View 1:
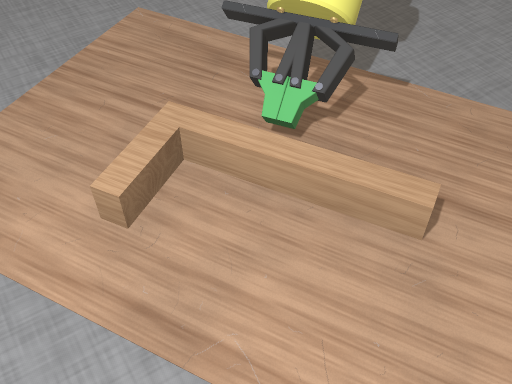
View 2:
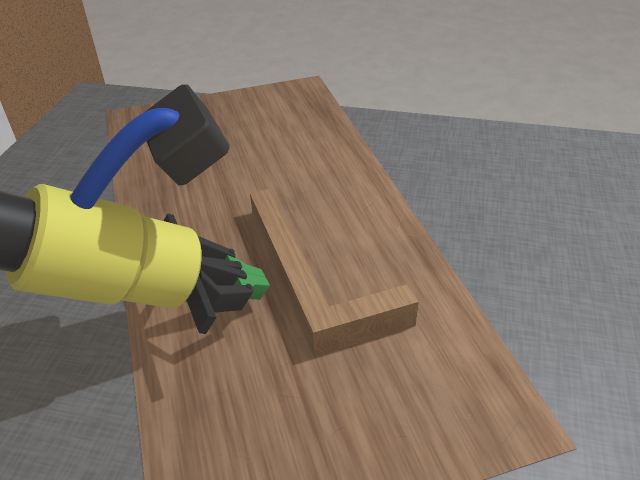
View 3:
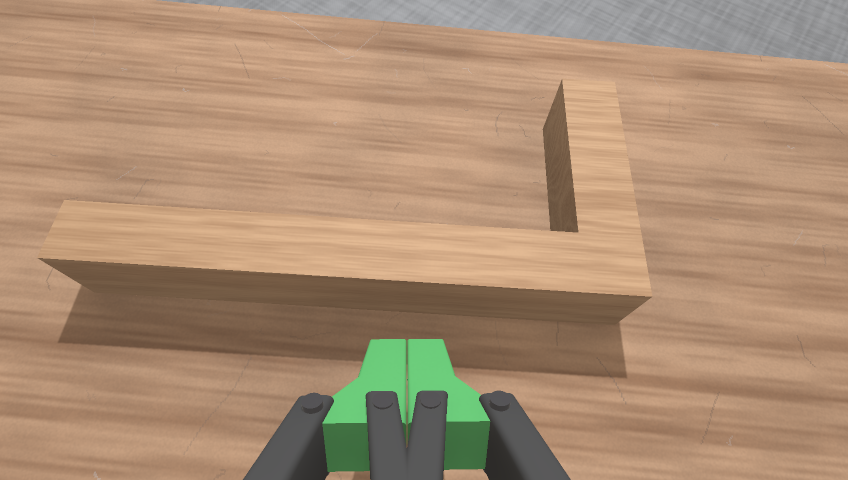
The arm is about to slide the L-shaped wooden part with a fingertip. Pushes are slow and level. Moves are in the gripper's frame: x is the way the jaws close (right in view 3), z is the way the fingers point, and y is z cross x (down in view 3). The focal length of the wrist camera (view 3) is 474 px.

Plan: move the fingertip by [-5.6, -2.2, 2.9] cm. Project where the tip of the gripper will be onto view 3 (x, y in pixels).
[221, 241]

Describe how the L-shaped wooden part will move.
It slides, and turns clockwise by about 10° (seen from above).
